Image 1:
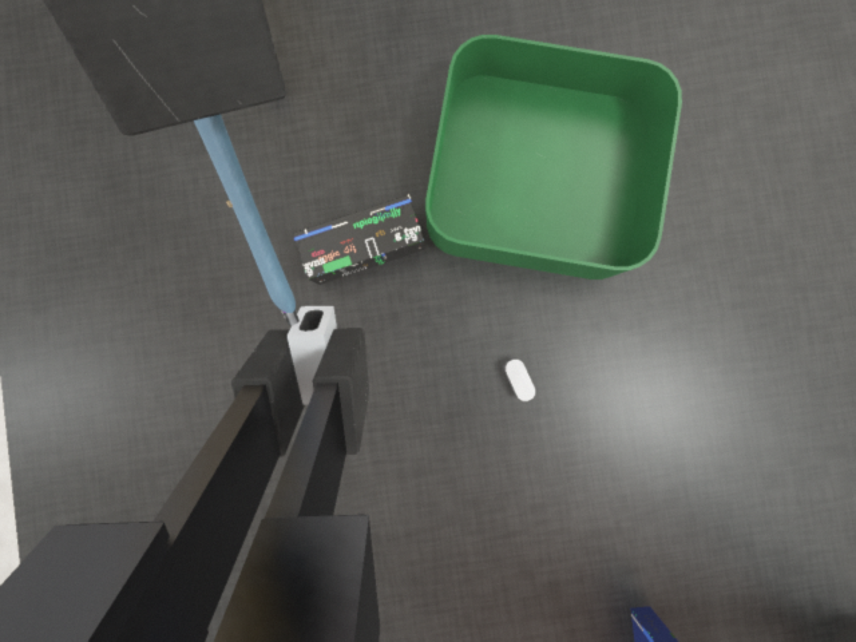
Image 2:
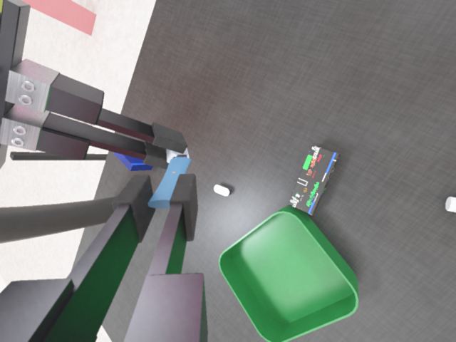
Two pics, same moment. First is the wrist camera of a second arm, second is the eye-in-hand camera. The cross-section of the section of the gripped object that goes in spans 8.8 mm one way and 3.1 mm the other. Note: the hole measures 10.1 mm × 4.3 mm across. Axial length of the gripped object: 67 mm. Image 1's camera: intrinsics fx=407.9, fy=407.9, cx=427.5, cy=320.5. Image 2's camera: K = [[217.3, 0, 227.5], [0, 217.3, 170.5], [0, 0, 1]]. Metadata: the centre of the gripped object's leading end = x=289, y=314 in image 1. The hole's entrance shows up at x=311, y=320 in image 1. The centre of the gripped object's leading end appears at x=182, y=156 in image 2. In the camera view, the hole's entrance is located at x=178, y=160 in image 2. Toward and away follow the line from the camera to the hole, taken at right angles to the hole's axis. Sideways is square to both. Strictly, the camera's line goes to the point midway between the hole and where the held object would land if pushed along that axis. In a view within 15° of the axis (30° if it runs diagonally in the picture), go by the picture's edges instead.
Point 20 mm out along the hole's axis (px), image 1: x=298, y=251
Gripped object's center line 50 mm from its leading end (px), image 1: x=210, y=126
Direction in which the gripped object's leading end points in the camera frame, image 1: [0.03, 0.67, 0.75]
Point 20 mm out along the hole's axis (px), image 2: x=180, y=175
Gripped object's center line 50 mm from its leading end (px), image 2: x=169, y=187
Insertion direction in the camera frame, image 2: [-0.26, -0.56, 0.79]
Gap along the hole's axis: 1.7 mm
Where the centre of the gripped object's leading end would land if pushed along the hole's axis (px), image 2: x=182, y=155
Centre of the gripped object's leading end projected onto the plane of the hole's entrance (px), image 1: x=290, y=320
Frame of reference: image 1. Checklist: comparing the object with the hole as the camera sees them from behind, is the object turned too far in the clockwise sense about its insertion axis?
No
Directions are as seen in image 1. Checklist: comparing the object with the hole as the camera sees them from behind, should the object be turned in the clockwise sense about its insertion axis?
Yes
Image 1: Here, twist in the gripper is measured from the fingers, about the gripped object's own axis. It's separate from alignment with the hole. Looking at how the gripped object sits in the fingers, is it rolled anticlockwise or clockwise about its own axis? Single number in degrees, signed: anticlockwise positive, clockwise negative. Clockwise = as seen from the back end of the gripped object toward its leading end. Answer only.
0
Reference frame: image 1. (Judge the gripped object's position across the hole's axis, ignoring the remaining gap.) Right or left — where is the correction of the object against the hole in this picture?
Right
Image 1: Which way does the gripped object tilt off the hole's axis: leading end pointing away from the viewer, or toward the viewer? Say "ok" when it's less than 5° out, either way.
Away
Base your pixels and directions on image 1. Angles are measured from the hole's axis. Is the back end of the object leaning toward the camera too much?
Yes
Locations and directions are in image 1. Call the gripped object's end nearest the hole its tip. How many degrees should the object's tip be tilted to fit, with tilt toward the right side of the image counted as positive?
-7°
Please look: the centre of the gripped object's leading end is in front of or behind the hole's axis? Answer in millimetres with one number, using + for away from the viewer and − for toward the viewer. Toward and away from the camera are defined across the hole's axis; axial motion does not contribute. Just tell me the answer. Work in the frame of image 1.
2.1
